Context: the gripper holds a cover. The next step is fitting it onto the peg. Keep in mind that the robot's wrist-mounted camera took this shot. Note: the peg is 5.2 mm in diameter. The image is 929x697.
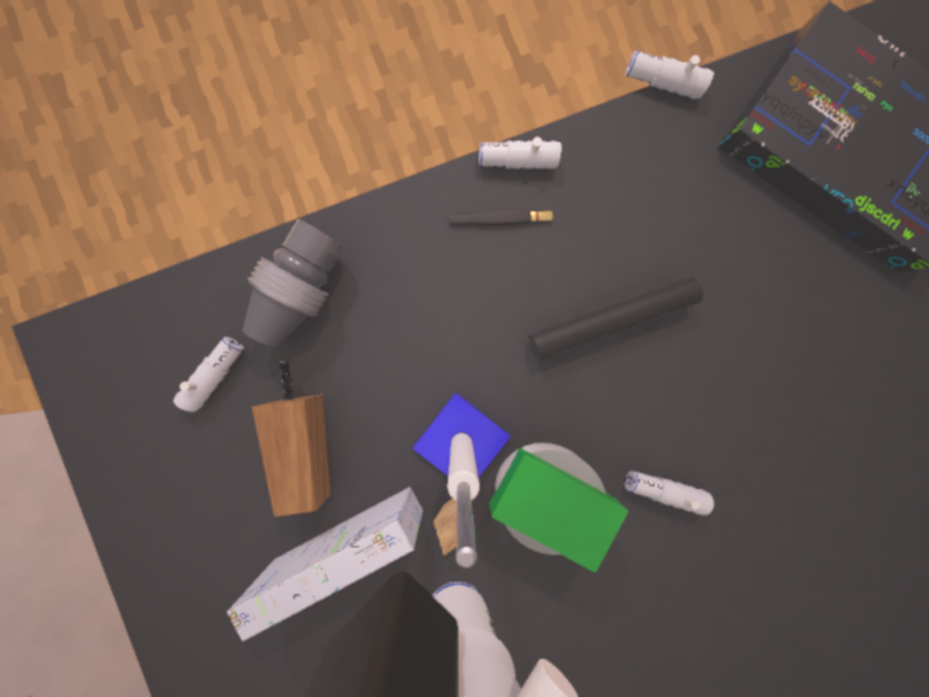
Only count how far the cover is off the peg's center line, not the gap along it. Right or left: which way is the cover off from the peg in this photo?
It's off to the left.

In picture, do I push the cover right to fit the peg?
Yes

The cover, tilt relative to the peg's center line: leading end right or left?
Left

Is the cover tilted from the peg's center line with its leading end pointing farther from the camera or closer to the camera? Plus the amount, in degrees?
8 deg farther

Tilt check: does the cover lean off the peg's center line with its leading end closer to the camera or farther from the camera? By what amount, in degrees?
8 deg farther

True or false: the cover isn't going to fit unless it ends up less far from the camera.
False

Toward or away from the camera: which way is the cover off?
Toward the camera

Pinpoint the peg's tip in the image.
(466, 559)

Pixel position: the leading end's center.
(456, 615)

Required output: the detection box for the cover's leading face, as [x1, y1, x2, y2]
[424, 581, 487, 649]

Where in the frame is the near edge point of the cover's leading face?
(455, 581)

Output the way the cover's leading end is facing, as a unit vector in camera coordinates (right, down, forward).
[-0.10, 0.14, 0.99]

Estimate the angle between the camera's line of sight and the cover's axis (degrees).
29

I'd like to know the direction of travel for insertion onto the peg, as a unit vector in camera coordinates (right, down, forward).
[0.00, 0.00, 1.00]

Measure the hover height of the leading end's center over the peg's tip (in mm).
22

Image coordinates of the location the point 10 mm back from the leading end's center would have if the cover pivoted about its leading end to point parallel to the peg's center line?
(455, 662)

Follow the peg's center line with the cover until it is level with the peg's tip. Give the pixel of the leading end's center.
(456, 549)

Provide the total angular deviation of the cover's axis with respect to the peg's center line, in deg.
10
